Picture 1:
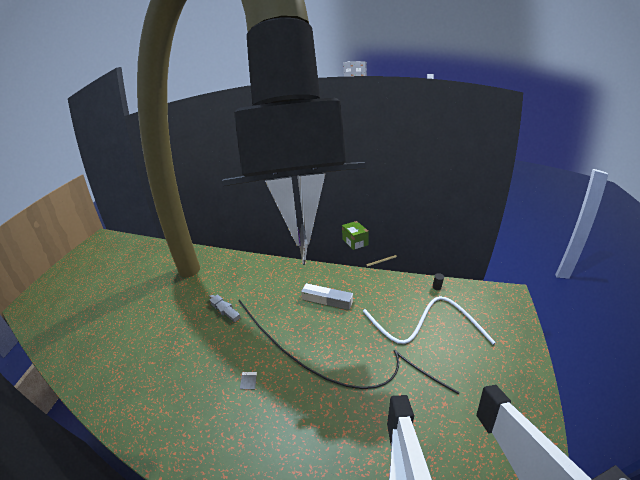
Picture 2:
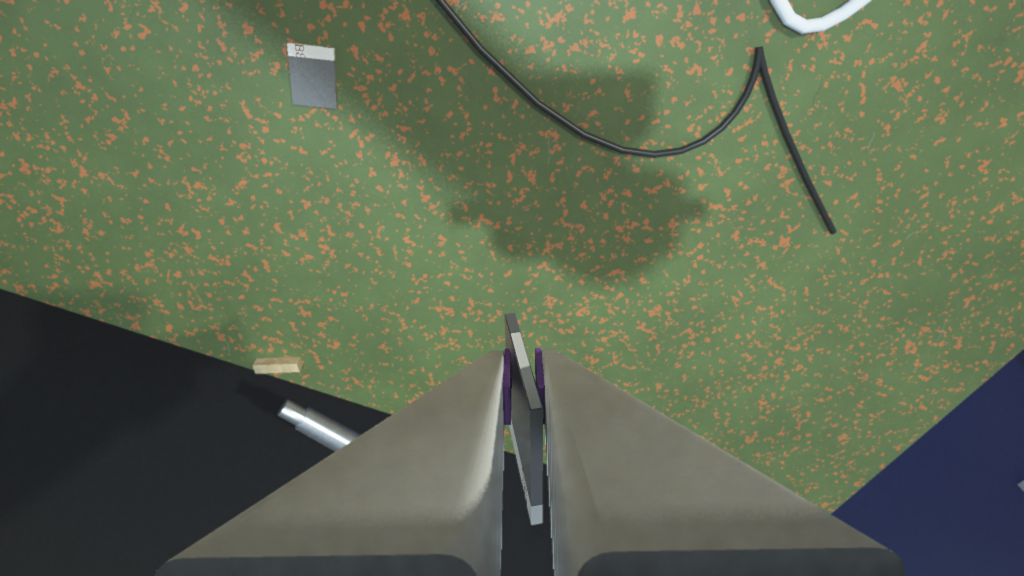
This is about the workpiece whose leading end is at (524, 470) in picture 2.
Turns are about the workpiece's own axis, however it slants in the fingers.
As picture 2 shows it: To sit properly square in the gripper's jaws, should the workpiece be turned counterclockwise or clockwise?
Clockwise

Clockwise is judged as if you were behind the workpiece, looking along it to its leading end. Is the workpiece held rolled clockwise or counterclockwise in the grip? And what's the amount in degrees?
Counterclockwise, 10.3 degrees

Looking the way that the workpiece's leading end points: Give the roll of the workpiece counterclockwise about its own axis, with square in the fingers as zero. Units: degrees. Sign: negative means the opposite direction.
10.3

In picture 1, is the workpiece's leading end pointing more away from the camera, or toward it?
Toward
